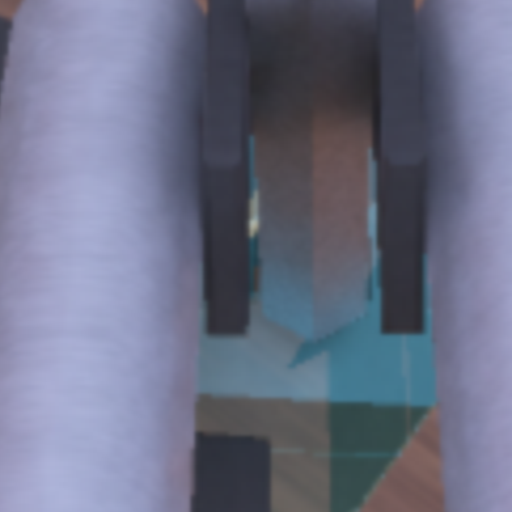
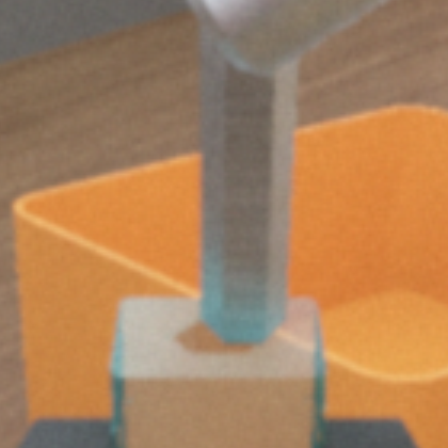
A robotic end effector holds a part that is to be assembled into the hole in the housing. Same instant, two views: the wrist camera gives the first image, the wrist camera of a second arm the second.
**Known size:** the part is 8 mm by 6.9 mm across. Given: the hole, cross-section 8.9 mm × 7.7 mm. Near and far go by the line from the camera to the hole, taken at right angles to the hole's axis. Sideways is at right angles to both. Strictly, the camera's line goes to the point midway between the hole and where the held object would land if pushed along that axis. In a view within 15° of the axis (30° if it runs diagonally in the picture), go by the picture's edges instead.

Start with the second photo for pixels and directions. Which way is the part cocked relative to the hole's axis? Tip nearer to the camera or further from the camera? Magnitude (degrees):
11° further
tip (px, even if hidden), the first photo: (313, 289)
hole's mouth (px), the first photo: (311, 263)
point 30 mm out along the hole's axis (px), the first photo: (408, 82)
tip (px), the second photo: (243, 324)
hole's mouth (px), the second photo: (218, 335)
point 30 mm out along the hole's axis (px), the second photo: (218, 1)
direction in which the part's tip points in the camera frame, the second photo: [-0.01, 0.73, 0.68]
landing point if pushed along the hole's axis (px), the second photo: (243, 335)
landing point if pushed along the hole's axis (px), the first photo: (310, 295)
